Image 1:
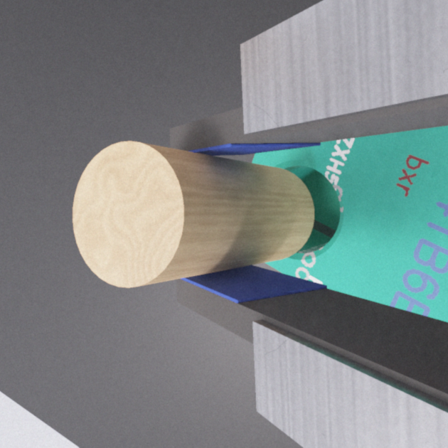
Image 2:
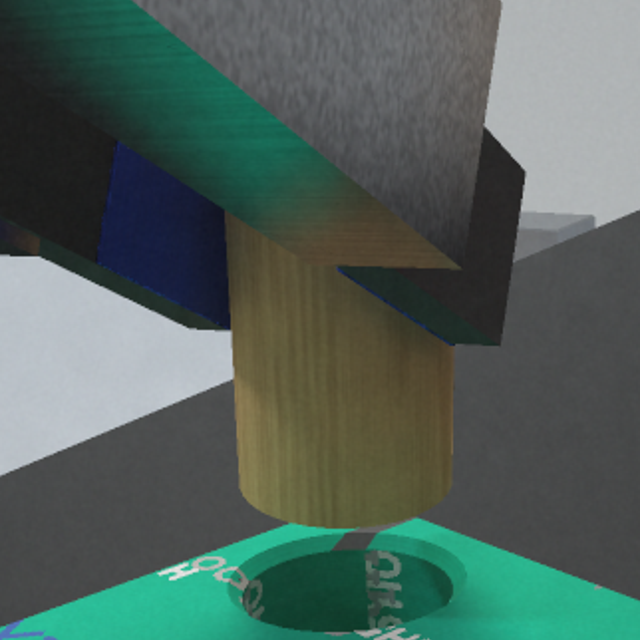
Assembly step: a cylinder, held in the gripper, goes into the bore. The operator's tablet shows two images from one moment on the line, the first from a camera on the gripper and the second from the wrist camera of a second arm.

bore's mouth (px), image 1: (295, 209)
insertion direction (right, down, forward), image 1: [0.58, -0.02, 0.81]
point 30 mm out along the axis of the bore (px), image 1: (251, 217)
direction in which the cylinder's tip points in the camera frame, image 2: [0.05, 0.89, 0.44]
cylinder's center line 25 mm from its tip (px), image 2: (341, 314)
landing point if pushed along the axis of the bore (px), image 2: (351, 573)
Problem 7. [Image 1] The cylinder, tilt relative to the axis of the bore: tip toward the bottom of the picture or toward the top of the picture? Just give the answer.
down
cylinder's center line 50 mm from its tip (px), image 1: (182, 213)
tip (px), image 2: (345, 478)
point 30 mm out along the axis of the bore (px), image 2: (332, 382)
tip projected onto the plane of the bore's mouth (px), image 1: (291, 209)
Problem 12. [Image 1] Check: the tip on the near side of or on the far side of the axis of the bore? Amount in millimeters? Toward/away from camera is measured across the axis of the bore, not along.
far side, 1.8 mm
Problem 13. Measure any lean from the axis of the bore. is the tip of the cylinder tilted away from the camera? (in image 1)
yes
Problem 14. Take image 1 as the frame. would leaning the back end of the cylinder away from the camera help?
yes
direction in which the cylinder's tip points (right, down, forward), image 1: [0.52, 0.06, 0.85]
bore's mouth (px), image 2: (346, 578)
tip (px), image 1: (270, 213)
